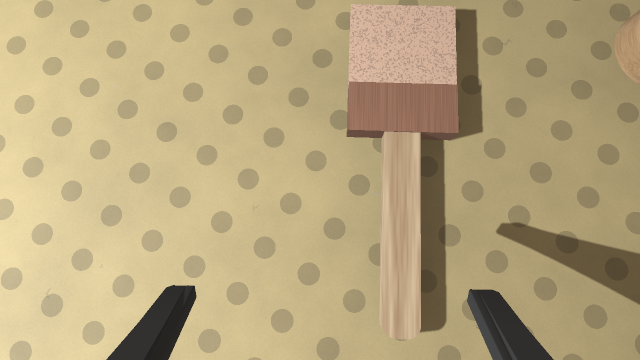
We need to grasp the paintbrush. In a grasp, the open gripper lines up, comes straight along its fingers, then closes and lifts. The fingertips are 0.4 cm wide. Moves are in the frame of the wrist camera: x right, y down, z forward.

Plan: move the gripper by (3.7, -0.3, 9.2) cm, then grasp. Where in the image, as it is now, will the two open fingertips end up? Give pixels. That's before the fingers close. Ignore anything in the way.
(326, 234) and (472, 236)

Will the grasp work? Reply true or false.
true

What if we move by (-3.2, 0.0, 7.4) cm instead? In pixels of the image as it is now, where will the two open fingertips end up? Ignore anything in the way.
(176, 245) and (336, 247)
